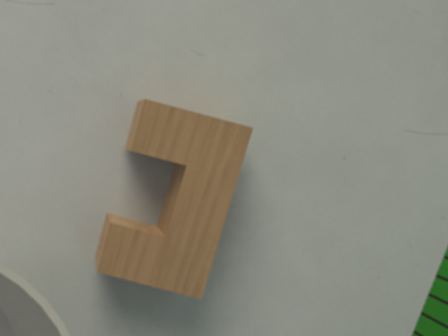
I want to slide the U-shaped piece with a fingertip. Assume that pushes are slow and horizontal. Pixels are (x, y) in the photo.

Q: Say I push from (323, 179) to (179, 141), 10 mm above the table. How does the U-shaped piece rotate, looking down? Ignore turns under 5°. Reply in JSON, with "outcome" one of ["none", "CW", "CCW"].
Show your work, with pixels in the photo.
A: In the photo, it goes mostly left.
The center of mass is at (175, 198).
The push's line passes above the center of mass.
Pushing left, above the center of mass, turns it counterclockwise.
Answer: {"outcome": "CCW"}
